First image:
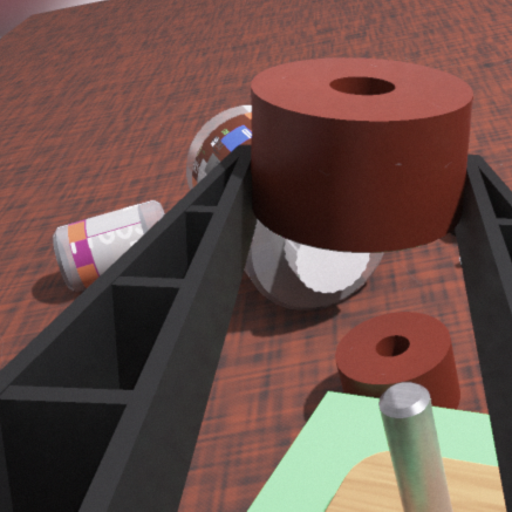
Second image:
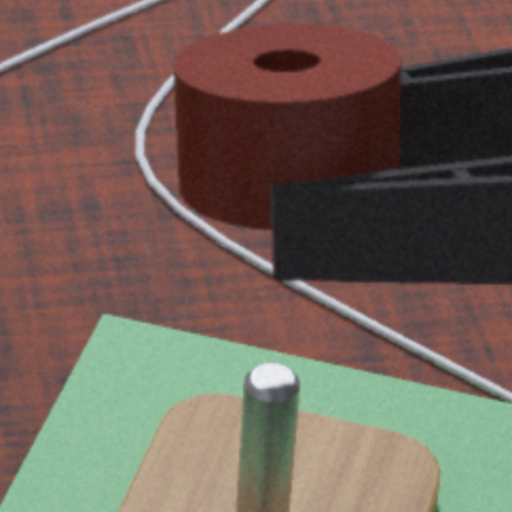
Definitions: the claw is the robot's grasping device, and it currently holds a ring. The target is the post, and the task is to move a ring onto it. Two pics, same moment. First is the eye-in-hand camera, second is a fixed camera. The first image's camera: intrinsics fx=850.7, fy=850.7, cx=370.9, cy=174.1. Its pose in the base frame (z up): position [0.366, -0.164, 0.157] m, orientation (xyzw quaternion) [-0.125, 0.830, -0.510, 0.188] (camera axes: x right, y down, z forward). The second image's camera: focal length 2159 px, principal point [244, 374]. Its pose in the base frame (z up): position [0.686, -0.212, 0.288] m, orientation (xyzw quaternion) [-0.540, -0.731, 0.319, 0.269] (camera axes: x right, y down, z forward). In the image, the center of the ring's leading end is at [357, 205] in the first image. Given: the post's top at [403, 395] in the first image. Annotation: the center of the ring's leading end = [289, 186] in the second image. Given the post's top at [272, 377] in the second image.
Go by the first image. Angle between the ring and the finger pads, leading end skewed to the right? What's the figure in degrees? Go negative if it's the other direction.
0

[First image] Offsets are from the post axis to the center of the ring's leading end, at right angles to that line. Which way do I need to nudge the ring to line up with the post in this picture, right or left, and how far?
Right, 1 mm

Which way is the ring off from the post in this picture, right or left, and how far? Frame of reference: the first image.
Left, 1 mm

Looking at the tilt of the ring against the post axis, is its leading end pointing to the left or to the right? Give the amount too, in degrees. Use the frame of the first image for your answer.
14 degrees left

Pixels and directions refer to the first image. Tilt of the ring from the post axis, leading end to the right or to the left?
left

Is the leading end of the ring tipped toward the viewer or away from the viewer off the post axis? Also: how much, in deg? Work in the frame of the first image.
1 degree toward

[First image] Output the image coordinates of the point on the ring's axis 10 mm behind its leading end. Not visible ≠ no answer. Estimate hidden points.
[359, 146]

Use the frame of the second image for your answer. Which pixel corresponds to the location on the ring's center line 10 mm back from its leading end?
[288, 123]

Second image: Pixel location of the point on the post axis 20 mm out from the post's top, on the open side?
[279, 280]

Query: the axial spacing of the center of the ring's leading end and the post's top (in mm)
39

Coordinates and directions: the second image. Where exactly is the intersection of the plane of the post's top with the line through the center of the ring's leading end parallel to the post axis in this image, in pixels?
[274, 380]

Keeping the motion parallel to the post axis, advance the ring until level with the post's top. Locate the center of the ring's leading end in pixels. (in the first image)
[399, 396]

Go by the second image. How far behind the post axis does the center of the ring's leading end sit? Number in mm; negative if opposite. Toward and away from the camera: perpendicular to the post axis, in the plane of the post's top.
-1

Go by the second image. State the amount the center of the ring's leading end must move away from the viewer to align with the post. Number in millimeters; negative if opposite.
1
